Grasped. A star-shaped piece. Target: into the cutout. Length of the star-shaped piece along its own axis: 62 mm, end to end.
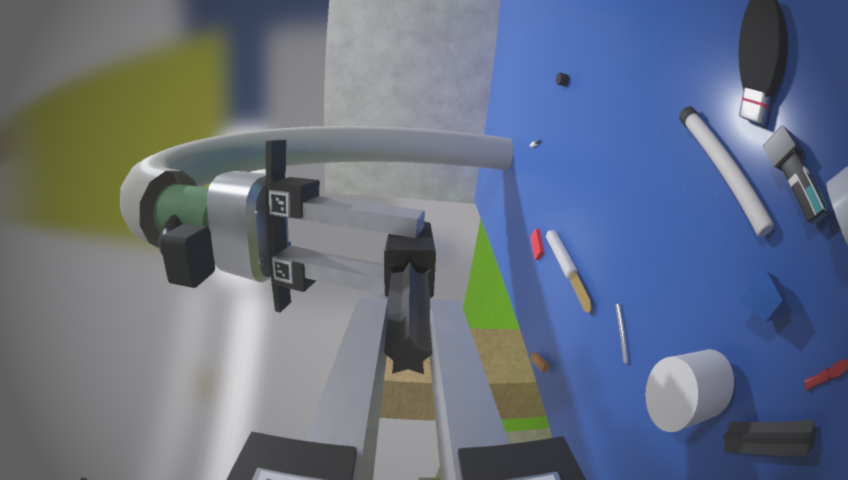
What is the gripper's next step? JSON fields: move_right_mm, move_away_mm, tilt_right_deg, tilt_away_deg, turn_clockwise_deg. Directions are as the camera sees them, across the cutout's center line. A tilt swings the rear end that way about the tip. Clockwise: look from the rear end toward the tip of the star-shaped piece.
{"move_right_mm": 0.0, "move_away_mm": -0.3, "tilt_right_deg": 0, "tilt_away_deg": 0, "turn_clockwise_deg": 0}
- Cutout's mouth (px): (409, 274)
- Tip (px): (409, 279)
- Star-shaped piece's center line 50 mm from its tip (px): (408, 337)
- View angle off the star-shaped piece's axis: 26°
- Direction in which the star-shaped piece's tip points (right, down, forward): [-0.03, -0.33, 0.94]
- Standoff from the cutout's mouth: 5.1 mm
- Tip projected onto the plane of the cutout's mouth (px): (409, 275)
